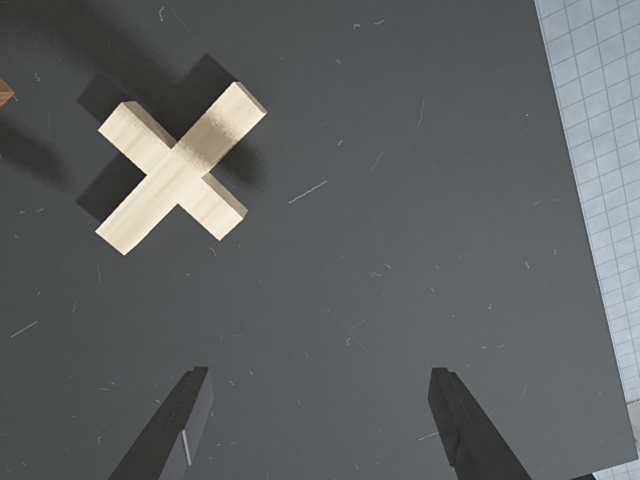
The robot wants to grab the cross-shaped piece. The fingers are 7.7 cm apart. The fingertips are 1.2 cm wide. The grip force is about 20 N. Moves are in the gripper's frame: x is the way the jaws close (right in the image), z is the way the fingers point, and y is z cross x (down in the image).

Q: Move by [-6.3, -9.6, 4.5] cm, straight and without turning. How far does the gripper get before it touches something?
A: All the way

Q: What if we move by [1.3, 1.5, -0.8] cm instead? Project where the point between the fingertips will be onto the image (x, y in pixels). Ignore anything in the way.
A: [357, 431]
